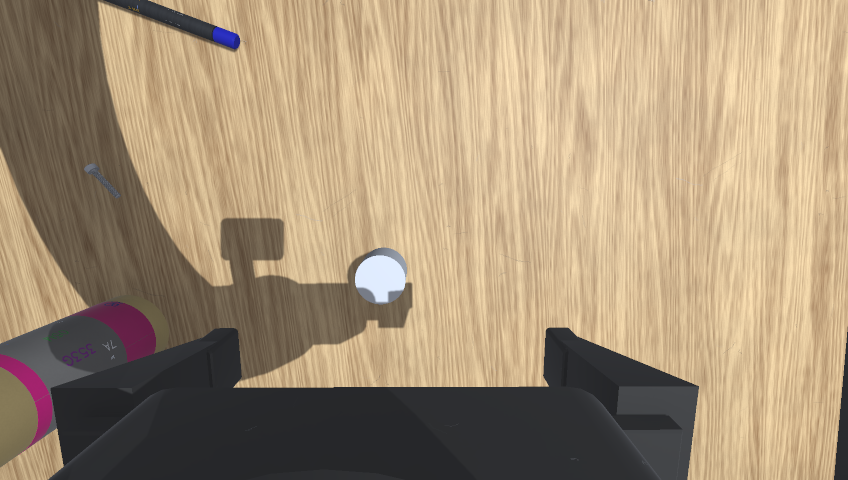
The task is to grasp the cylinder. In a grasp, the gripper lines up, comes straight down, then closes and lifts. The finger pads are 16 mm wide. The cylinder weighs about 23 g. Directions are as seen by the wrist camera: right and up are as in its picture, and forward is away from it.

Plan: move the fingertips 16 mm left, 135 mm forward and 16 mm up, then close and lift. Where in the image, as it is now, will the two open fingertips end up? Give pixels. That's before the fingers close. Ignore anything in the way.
[308, 273] and [461, 273]

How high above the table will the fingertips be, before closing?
24 mm

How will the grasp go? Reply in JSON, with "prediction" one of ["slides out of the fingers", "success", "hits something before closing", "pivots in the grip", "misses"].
{"prediction": "success"}

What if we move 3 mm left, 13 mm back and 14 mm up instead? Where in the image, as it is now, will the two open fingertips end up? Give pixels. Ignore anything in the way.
[211, 320] and [545, 320]

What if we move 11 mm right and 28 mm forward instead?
[297, 334] and [549, 333]
